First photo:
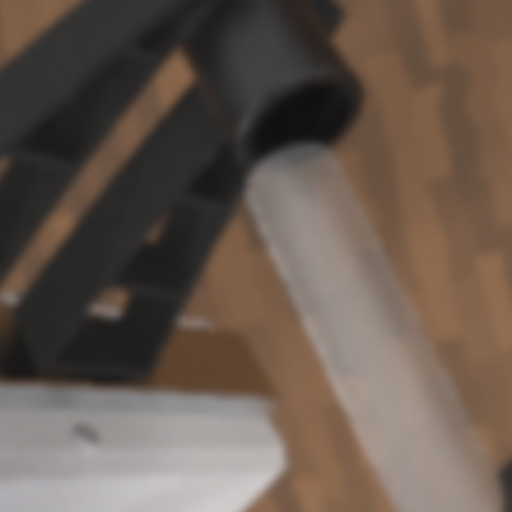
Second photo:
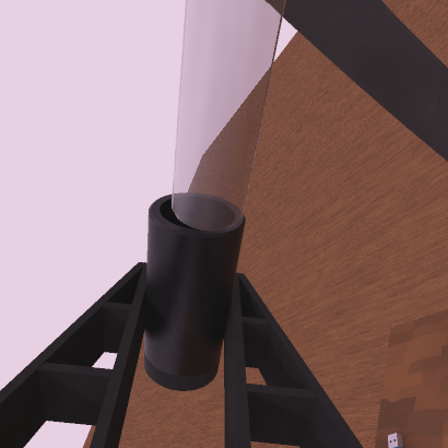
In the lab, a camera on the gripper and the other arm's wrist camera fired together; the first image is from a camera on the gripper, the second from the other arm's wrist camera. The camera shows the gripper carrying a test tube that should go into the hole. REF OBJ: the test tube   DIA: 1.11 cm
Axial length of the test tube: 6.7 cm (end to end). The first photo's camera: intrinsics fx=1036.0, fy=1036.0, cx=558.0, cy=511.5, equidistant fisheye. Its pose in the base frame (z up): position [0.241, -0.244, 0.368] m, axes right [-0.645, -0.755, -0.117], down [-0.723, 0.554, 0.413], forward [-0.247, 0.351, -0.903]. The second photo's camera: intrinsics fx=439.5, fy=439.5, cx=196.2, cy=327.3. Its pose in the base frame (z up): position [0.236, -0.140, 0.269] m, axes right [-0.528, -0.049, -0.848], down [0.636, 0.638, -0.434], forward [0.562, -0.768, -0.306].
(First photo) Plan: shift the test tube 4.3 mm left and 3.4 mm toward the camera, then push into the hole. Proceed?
No. That move goes the wrong way. Swing the test tube's tail end 4 deg right and 2 deg toward the camera, pivoting on its tip. Shift the test tube 4.3 mm right and 3.4 mm toward the camera. Then slide it straight in.
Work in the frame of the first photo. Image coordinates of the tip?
(288, 172)
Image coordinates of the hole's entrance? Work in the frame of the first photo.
(303, 123)
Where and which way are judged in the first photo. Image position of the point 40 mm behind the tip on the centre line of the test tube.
(437, 474)
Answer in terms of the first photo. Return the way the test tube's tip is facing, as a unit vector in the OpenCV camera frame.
[-0.46, -0.88, 0.14]
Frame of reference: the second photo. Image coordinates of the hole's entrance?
(197, 211)
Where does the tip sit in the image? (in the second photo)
(206, 213)
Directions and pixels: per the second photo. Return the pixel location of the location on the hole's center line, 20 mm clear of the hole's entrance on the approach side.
(212, 76)
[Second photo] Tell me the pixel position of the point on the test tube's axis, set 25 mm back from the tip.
(232, 17)
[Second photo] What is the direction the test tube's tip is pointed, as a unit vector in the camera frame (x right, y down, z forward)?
[-0.10, 0.70, 0.70]
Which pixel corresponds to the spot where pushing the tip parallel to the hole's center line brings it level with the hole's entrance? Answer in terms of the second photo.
(205, 227)
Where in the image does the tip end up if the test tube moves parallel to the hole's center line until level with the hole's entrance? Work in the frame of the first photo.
(279, 157)
